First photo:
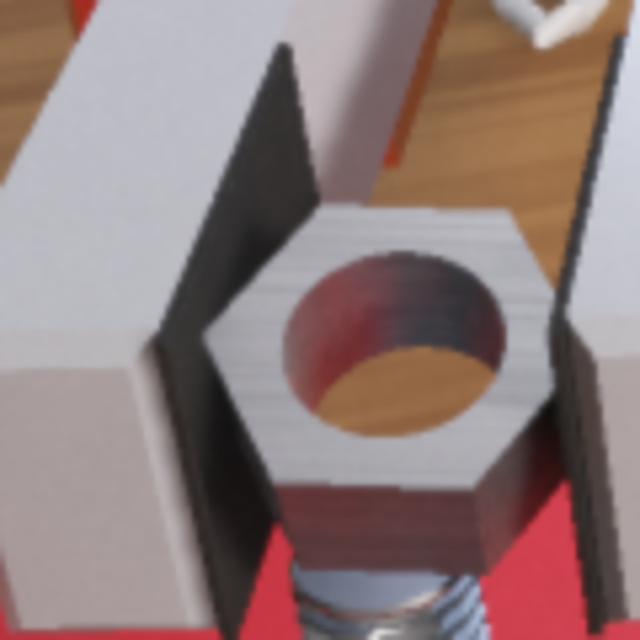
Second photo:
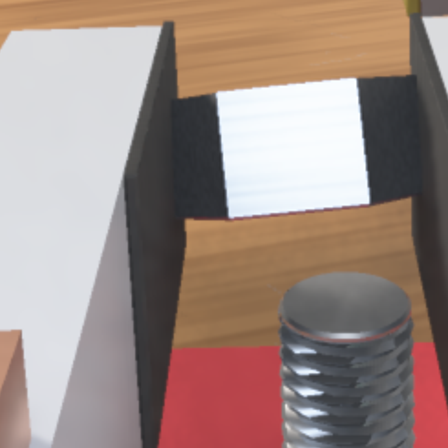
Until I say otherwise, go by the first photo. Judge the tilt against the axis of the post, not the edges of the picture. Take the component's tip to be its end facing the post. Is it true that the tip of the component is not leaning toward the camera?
Yes
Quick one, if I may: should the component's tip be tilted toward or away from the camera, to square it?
Toward
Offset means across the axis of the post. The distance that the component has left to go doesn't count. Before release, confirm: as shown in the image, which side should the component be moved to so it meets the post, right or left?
Left
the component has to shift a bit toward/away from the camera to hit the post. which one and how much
away, 1 mm
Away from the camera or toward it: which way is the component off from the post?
toward
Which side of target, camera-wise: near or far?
Near.
